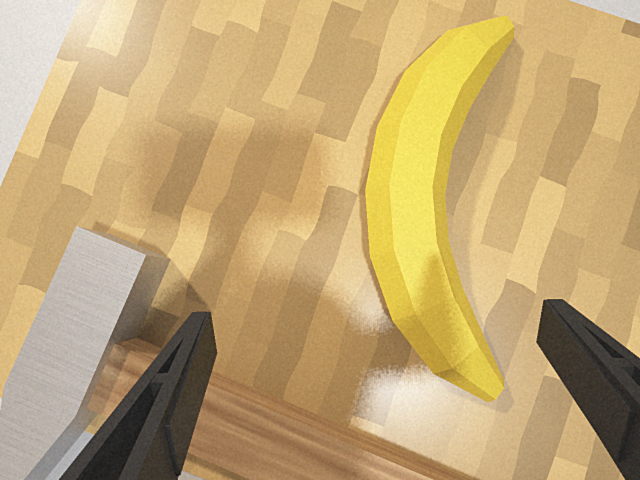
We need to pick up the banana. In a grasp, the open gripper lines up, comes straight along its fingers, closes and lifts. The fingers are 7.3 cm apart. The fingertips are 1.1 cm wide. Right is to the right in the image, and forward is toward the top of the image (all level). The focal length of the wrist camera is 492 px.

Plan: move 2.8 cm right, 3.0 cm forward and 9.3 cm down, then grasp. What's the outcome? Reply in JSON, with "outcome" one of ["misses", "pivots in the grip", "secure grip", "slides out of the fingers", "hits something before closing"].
{"outcome": "secure grip"}

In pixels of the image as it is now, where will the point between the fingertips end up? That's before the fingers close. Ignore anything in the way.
(421, 236)
